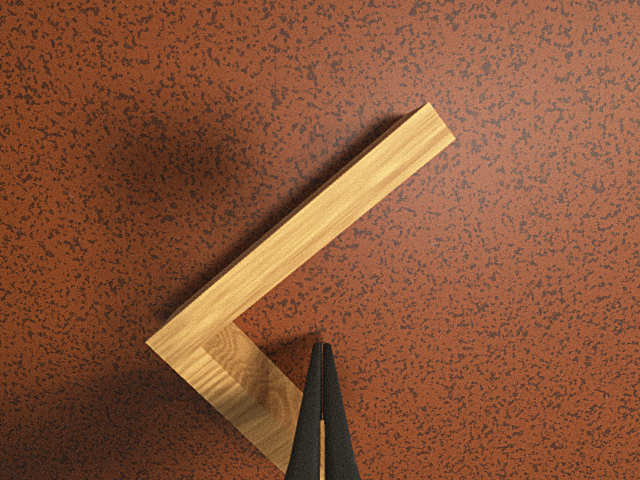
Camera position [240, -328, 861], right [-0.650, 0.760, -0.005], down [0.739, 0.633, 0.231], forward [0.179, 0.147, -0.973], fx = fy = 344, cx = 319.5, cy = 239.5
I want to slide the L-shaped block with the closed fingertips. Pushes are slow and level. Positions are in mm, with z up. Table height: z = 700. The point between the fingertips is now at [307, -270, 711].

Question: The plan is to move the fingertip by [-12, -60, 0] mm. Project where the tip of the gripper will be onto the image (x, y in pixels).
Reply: [237, 249]

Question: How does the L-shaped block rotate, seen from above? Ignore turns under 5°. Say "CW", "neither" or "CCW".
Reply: neither

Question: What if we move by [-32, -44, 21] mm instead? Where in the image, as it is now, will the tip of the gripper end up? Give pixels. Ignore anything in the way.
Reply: [290, 252]
